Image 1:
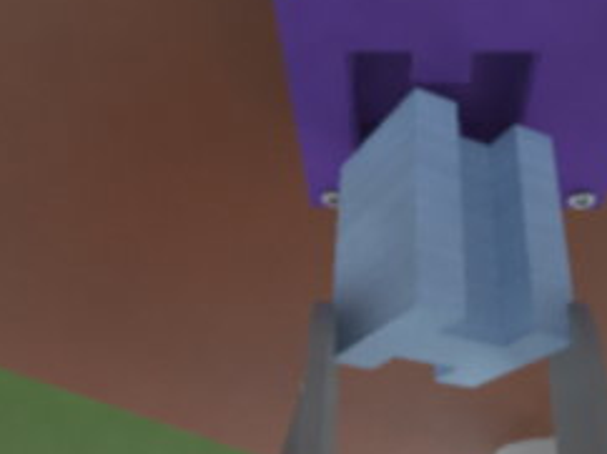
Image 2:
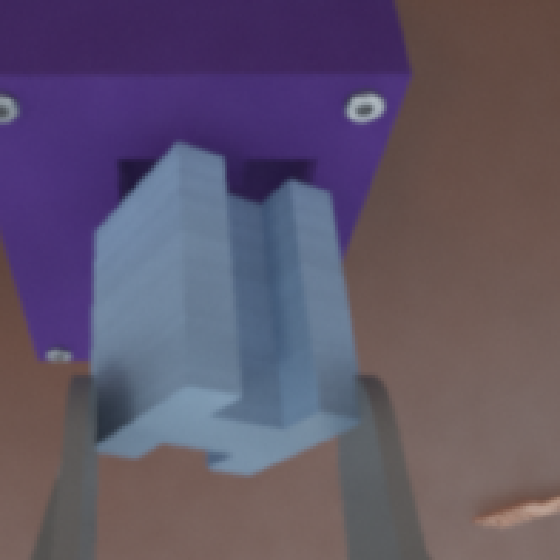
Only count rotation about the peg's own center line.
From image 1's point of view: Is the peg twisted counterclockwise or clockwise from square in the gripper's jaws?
Clockwise
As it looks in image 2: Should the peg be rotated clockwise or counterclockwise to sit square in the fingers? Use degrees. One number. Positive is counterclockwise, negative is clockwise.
29
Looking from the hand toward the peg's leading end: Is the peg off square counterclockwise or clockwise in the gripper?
Clockwise
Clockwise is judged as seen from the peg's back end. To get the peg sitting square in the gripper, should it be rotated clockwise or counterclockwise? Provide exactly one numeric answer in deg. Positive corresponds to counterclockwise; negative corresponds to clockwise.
29
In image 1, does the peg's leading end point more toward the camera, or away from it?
Away
